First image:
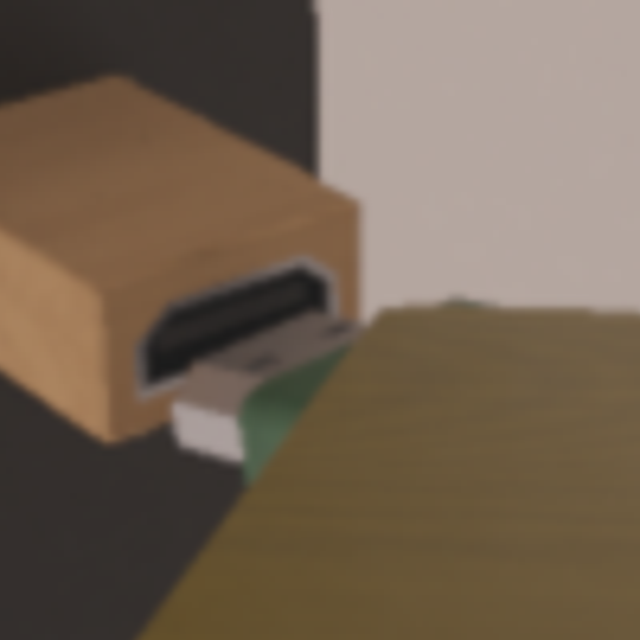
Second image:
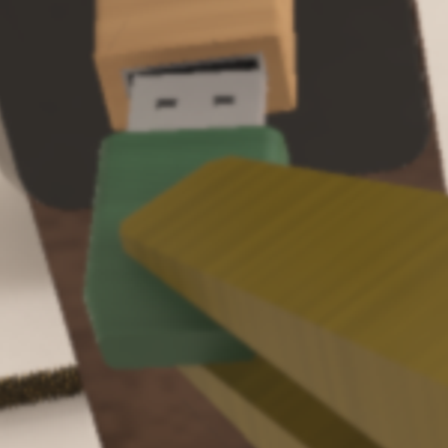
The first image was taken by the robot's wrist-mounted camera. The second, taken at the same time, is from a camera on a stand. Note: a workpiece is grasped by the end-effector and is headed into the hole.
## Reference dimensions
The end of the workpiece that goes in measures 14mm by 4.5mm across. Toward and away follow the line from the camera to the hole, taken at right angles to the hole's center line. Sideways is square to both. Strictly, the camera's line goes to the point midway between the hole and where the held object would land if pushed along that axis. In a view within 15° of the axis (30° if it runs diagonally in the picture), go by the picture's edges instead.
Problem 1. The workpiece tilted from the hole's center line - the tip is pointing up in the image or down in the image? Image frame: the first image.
Down
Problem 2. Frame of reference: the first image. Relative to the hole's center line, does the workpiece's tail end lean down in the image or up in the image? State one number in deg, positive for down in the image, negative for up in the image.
-12
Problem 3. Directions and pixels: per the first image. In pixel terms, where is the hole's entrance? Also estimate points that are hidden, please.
(239, 320)
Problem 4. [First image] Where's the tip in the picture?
(257, 369)
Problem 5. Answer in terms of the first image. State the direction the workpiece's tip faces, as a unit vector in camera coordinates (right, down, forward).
[-0.73, -0.11, 0.67]
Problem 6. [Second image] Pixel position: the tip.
(202, 86)
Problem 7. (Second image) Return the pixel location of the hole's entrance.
(196, 83)
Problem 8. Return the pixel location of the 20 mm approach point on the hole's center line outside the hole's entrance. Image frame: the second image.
(196, 196)
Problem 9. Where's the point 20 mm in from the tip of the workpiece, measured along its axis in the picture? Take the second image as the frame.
(188, 228)
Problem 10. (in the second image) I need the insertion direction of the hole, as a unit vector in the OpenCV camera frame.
[-0.13, -0.69, 0.71]
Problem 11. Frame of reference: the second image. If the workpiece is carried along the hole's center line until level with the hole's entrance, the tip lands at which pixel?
(202, 68)
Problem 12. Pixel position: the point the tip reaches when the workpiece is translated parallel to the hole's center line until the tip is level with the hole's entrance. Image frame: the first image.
(227, 350)
